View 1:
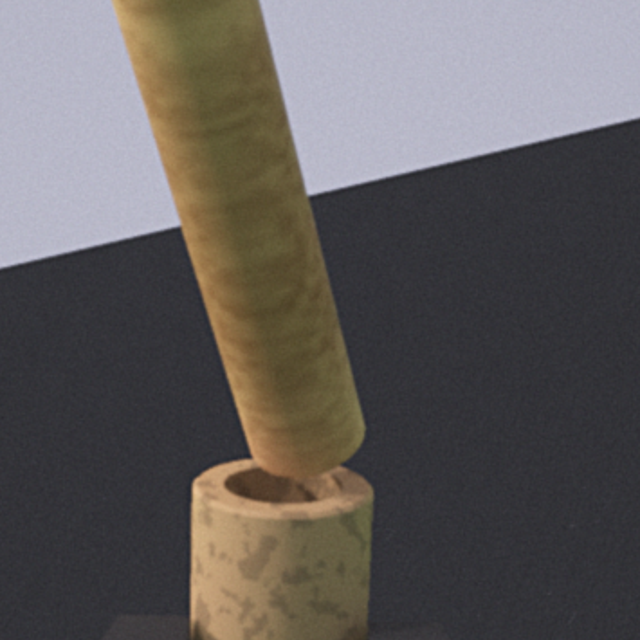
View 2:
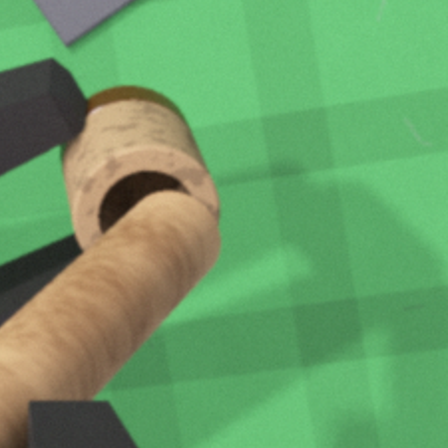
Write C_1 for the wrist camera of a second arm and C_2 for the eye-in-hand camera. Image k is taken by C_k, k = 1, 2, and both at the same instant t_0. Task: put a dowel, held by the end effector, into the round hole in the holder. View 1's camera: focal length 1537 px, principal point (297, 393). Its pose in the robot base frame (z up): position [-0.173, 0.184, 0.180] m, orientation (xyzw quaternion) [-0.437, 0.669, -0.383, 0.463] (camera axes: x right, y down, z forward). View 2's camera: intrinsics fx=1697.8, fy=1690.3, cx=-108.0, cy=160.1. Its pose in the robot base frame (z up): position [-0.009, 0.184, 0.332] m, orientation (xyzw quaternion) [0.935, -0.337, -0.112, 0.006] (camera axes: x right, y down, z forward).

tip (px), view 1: (309, 444)
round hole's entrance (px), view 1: (283, 484)
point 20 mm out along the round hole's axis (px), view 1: (289, 280)
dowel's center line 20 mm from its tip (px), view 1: (263, 277)
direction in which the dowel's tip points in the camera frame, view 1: [0.21, 0.77, 0.60]
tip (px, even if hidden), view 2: (176, 234)
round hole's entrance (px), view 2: (146, 215)
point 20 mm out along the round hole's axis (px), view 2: (168, 285)
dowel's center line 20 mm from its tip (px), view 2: (114, 296)
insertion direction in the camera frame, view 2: [0.02, -0.35, 0.94]
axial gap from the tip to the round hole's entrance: 3 mm
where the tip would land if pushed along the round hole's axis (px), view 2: (172, 223)
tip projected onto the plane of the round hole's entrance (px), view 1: (308, 478)
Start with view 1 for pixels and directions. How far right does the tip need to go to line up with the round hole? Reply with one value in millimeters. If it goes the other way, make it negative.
-2
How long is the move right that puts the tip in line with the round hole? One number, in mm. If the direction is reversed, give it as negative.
-2
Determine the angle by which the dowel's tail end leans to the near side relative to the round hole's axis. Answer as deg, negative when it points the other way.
23
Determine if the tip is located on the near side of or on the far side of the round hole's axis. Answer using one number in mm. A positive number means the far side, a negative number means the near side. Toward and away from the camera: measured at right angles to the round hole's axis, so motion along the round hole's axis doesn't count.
2
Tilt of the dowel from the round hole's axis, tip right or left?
right
